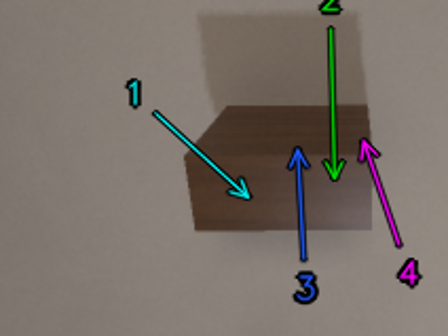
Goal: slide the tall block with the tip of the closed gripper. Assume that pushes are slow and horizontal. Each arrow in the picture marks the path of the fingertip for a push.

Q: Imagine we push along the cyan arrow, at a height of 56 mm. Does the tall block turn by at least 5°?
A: Yes.
